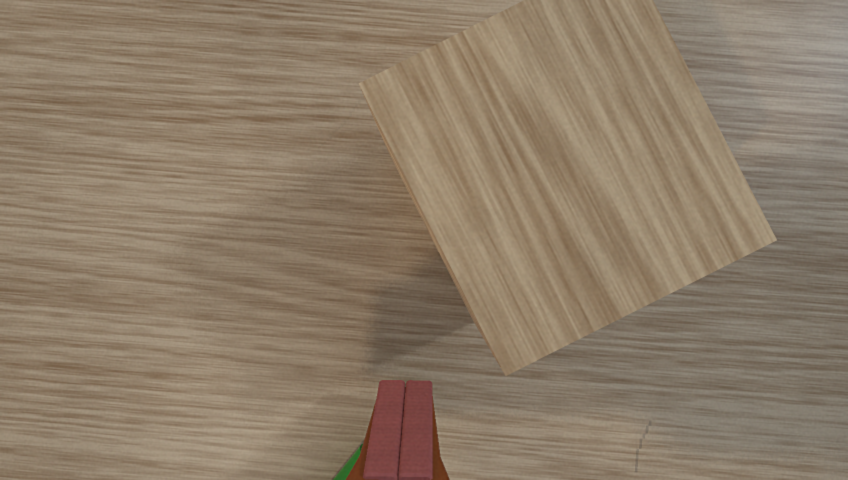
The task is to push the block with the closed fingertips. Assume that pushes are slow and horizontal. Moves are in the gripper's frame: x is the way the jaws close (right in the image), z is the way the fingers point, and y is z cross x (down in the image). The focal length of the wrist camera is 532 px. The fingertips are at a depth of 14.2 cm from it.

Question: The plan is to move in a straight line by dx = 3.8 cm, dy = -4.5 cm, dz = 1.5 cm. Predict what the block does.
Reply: It slides, and turns counterclockwise by about 40° (seen from above).

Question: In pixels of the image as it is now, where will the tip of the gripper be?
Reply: [550, 231]

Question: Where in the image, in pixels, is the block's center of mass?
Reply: [530, 184]
